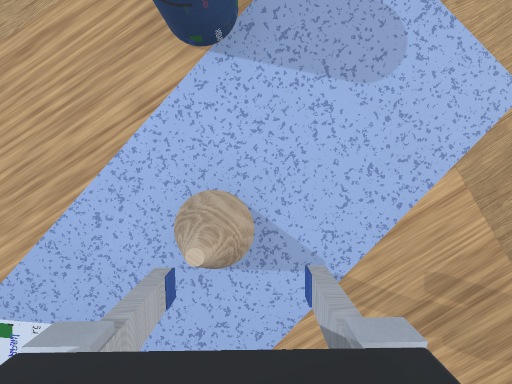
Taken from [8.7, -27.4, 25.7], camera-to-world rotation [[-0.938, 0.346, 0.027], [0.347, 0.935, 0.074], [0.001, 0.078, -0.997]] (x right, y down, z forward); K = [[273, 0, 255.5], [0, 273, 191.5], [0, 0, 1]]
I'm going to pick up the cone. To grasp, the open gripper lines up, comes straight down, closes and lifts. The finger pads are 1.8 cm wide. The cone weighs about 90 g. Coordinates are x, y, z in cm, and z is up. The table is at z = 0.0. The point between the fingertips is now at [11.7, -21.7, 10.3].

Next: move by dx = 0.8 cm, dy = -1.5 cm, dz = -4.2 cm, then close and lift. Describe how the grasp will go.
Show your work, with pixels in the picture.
Open fingertips: [175, 243] and [277, 242]
Their height above the table: 6.0 cm
Way in: clear.
The fingers overlap it by 2.2 cm from their tips.
Width at the pads: 2.9 cm
Once gripped, the pads press on it about 20° from head-on.
Weight: about 90 g
Center of mass: [209, 235], 0.3 cm horizontally from the middle of where it's gripped
The pads can hold that.
Answer: It's held firmly, and lifts cleanly.

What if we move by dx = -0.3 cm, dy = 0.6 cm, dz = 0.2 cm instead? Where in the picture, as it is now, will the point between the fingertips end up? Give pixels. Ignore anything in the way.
[248, 291]

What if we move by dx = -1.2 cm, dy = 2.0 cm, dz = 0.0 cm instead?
[271, 306]

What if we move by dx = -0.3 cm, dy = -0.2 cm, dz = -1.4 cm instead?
[245, 268]

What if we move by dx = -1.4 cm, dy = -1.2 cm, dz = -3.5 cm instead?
[256, 238]
